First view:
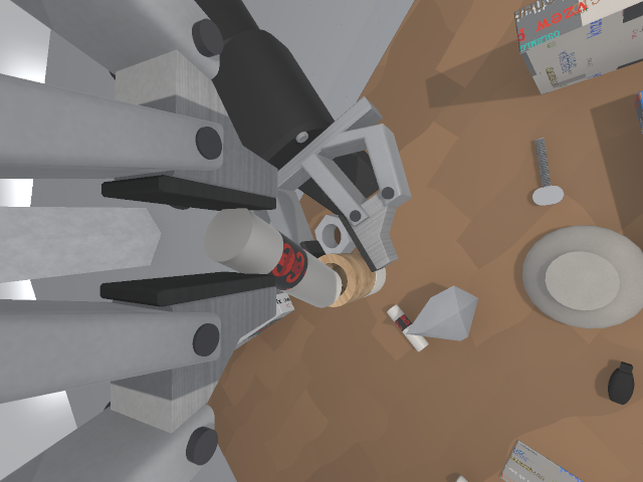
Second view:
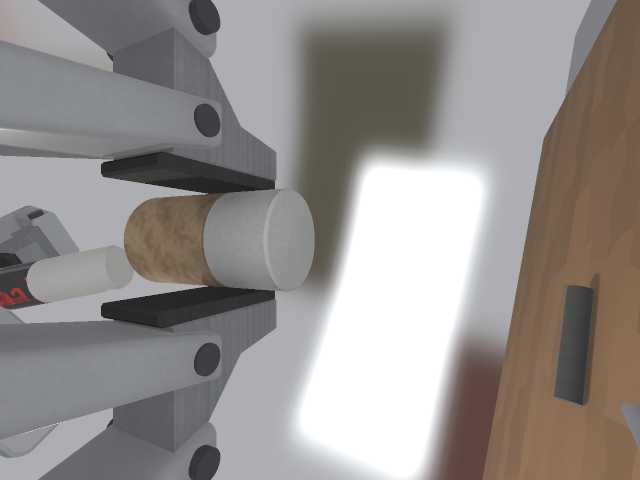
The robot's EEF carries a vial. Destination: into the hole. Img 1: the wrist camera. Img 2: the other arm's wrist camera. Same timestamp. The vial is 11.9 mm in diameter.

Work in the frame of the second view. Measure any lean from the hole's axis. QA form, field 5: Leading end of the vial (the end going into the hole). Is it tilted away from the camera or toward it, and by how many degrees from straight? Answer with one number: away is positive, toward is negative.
17°
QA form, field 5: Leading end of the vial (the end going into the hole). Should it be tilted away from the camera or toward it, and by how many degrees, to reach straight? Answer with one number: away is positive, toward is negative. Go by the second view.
-17°
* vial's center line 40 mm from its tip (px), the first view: (238, 238)
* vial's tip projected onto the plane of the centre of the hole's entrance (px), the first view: (352, 281)
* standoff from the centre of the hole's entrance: 20.9 mm
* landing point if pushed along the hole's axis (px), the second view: (178, 269)
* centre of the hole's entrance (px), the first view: (331, 280)
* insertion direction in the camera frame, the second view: [0.91, 0.00, -0.41]
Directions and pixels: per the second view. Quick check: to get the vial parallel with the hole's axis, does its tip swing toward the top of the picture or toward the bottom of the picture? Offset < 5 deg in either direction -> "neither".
down
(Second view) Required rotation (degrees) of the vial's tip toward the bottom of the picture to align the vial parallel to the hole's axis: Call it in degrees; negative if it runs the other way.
12
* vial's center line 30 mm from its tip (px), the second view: (21, 286)
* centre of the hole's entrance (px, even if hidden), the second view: (163, 239)
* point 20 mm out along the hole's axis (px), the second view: (106, 239)
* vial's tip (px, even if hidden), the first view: (324, 288)
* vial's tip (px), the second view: (120, 266)
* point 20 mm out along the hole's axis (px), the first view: (302, 286)
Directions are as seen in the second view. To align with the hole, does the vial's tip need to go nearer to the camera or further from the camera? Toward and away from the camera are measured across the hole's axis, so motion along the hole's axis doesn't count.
nearer
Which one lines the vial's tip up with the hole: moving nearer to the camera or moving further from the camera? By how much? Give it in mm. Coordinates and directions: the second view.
nearer, 4.9 mm
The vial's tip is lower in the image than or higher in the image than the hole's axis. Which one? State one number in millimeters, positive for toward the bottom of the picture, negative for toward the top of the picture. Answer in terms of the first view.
2.1
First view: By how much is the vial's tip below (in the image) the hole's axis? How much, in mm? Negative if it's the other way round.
2.1
